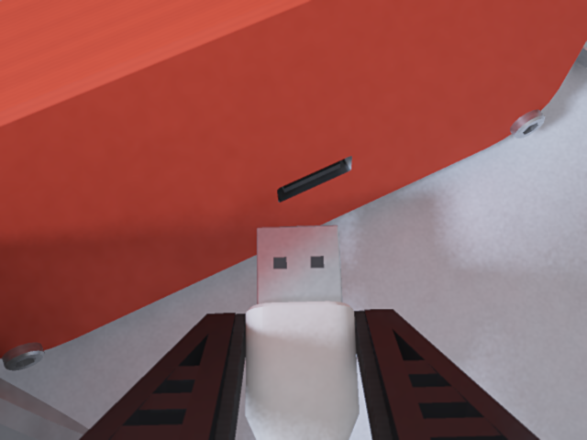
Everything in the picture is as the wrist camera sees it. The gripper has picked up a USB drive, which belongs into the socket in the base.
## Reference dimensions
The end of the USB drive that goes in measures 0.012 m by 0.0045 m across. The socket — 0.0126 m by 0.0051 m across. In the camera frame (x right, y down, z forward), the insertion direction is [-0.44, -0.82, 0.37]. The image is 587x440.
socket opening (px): (314, 179)
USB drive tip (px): (297, 231)
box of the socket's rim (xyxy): [276, 154, 352, 203]
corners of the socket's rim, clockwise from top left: (276, 188), (352, 154), (350, 170), (278, 203)
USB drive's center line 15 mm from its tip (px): (300, 330)
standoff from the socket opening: 6.1 mm
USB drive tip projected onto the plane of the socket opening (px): (280, 198)

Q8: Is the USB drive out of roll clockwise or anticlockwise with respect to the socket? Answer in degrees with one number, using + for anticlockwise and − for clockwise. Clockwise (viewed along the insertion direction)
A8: -1
